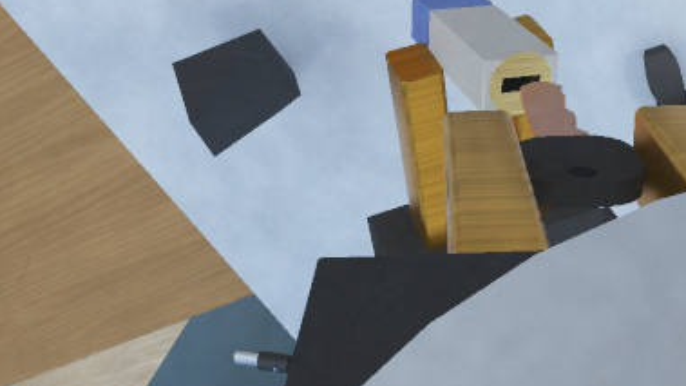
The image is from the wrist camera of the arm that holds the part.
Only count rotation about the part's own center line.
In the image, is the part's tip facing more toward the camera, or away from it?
away
